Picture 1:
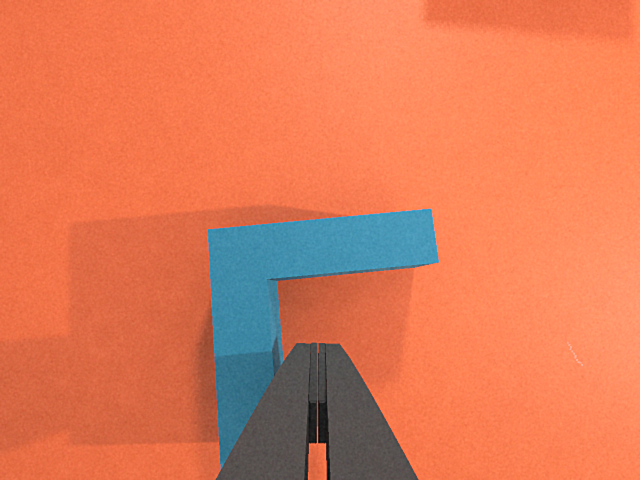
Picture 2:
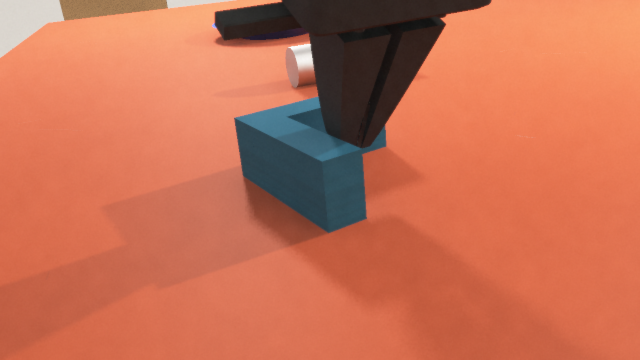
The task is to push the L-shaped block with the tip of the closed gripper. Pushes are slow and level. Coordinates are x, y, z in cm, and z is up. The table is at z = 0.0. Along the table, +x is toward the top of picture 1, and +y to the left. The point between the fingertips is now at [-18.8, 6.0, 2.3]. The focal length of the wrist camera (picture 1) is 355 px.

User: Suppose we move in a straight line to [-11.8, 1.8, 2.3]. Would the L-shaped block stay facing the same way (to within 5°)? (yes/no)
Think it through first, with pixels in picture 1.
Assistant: The push goes from [317, 360] to [428, 168].
In picture 1, it goes mostly up.
The center of mass is at [292, 301].
The push's line passes right of the center of mass.
Pushing up, right of the center of mass, turns it counterclockwise.
Answer: no

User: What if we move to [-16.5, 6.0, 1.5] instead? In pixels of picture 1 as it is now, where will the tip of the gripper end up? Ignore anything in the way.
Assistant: [317, 294]

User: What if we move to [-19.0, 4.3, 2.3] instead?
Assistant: [367, 368]
